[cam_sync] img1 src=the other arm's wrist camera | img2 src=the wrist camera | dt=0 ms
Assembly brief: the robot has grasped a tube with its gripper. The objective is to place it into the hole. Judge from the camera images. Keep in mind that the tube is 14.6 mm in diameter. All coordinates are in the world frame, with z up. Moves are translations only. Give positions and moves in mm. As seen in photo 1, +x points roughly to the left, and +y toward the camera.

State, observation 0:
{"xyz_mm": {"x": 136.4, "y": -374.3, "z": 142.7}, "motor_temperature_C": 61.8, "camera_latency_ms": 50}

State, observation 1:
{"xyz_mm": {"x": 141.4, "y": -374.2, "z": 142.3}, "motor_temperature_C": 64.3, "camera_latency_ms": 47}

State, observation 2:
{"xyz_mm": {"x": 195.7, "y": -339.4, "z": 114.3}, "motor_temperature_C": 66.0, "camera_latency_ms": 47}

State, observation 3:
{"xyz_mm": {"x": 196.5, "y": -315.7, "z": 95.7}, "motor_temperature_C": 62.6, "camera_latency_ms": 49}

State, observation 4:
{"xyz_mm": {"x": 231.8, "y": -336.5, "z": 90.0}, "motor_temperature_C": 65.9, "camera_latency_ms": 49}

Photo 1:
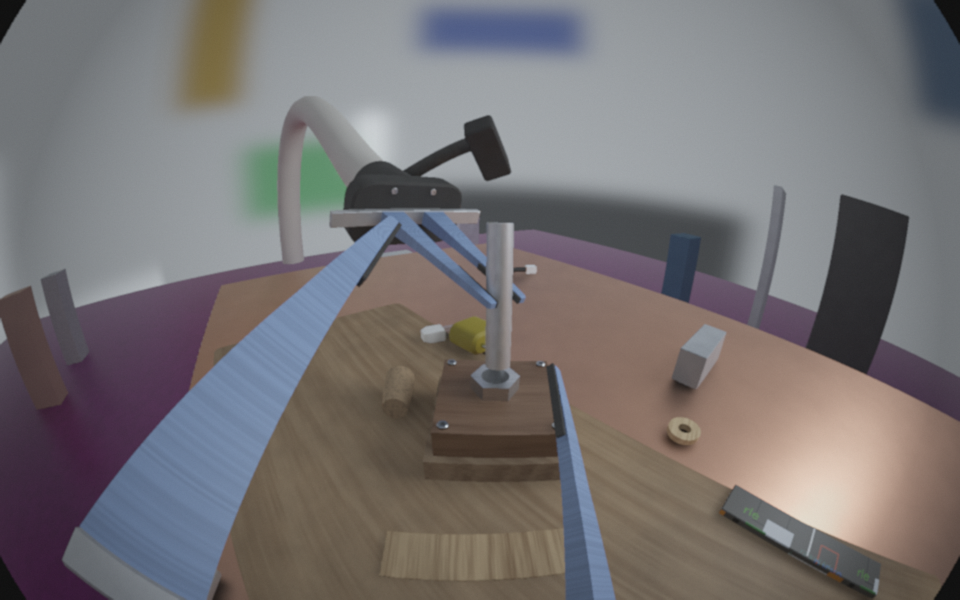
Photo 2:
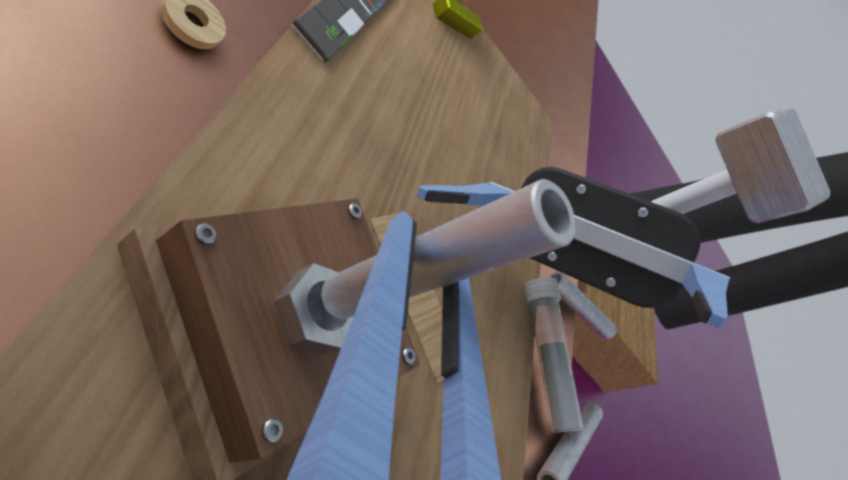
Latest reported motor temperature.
65.9 C
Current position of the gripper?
{"x": 231.8, "y": -336.5, "z": 90.0}
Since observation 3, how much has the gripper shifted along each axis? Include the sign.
{"x": 35.3, "y": -20.8, "z": -5.7}
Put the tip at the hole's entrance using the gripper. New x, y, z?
{"x": 232.9, "y": -336.4, "z": 82.5}
